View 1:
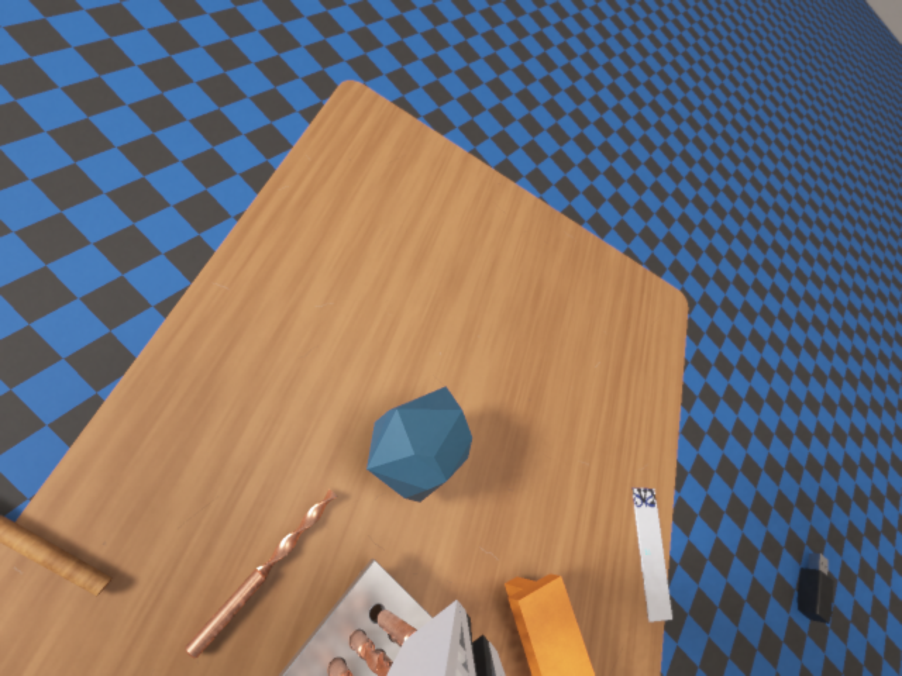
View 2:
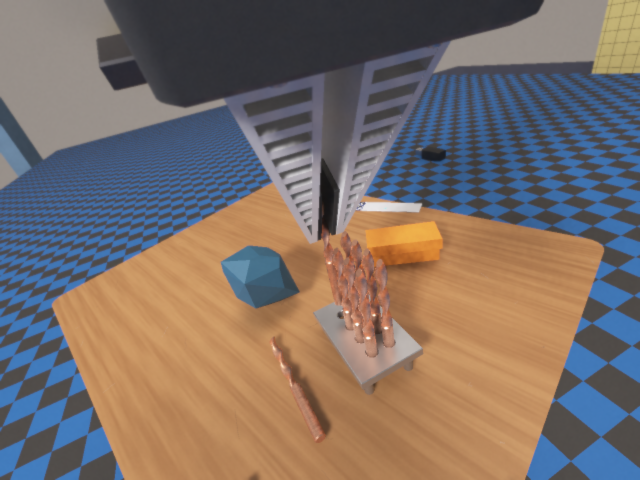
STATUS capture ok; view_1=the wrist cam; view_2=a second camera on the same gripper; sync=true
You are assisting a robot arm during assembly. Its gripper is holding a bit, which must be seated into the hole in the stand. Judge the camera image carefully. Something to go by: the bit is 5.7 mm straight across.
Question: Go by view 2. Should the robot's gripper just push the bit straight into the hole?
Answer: Yes. It's lined up and straight, so guide it straight in.
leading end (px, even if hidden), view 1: (384, 618)
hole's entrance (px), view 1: (377, 613)
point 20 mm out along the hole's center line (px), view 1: (393, 625)
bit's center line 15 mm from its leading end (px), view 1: (397, 628)
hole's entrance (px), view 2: (342, 314)
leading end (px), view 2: (339, 302)
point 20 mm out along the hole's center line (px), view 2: (336, 288)
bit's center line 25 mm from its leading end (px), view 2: (331, 267)
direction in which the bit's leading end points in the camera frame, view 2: [0.19, 0.83, 0.52]
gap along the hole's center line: 9 mm
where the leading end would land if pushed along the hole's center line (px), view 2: (342, 314)
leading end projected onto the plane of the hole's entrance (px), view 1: (377, 613)
